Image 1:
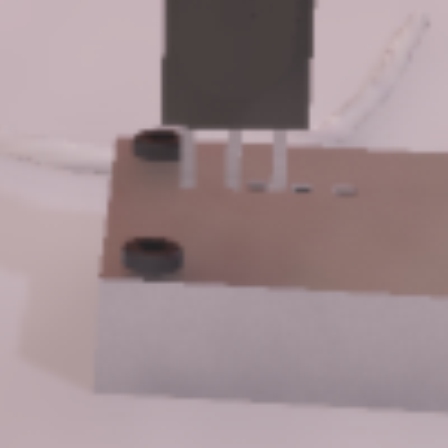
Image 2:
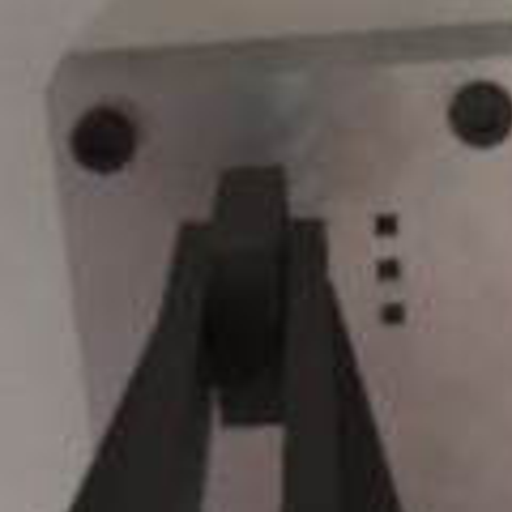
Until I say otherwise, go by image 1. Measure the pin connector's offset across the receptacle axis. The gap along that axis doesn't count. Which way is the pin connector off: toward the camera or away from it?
Toward the camera, 12.5 mm.
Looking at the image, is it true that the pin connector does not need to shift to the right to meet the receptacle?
No
